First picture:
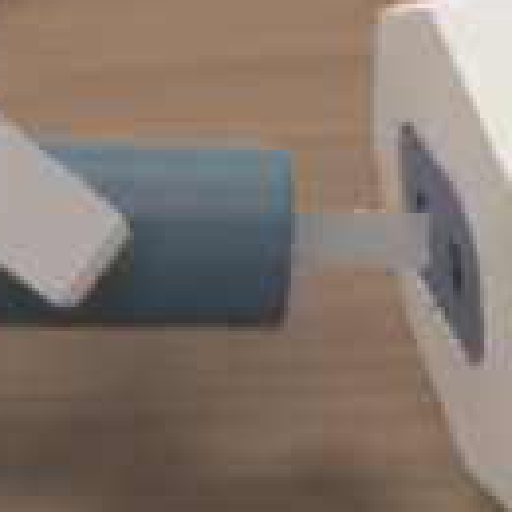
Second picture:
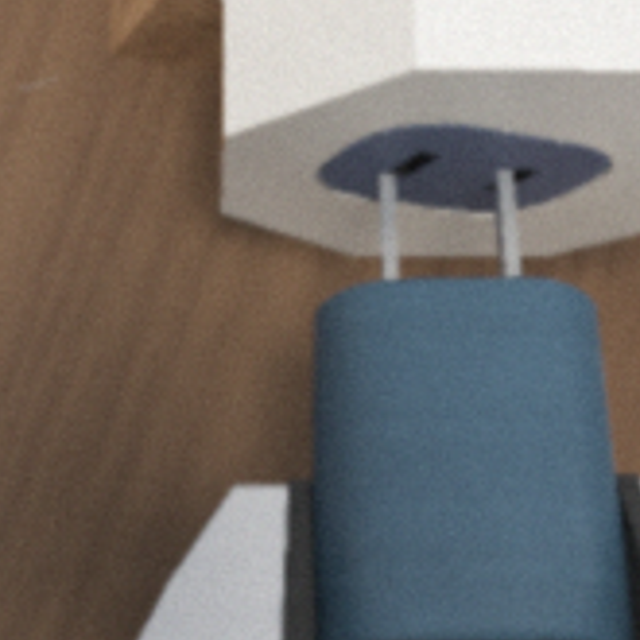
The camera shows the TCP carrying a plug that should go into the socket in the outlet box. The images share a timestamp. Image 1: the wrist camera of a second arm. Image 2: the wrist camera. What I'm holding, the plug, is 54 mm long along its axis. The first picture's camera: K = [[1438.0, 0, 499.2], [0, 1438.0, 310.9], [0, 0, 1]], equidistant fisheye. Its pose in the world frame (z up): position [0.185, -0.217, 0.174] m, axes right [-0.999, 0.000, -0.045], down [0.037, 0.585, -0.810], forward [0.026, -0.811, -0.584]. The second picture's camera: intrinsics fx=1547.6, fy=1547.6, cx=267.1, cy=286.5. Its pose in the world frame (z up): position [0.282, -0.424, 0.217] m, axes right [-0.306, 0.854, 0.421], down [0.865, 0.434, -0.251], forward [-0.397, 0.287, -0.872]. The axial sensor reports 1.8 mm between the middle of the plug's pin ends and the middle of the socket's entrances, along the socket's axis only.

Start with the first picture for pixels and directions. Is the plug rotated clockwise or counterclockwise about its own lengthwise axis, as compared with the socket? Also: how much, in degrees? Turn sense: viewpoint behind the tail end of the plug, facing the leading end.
counterclockwise, 28 deg
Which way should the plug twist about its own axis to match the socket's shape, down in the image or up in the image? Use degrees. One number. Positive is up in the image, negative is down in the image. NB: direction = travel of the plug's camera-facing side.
-28
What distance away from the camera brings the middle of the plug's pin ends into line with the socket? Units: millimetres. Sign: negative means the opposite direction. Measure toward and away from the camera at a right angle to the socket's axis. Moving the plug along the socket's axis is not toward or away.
-2.0
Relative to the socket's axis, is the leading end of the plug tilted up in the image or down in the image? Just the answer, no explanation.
down
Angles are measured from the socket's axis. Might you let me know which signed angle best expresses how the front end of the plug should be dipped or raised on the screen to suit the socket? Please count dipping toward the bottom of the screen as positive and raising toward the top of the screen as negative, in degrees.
-14°
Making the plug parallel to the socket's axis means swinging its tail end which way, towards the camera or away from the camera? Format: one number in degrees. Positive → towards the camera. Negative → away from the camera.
-1
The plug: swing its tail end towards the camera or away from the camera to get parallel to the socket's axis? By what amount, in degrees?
away, 1 deg
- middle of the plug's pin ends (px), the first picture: (419, 237)
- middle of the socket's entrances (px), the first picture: (439, 242)
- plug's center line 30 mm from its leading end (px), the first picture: (170, 233)
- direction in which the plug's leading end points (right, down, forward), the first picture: [0.96, 0.01, 0.28]
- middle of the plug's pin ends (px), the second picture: (444, 185)
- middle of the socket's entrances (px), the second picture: (462, 172)
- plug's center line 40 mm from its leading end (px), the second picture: (464, 529)
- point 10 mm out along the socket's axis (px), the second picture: (466, 259)
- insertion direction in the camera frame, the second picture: [-0.01, -0.96, 0.27]
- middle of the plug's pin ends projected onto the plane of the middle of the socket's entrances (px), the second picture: (443, 170)
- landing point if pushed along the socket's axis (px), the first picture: (433, 234)
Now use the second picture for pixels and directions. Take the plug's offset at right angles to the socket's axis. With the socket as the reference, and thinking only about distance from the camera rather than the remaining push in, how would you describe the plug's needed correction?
Further from the camera
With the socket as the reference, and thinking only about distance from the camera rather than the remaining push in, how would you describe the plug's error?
Closer to the camera than the target
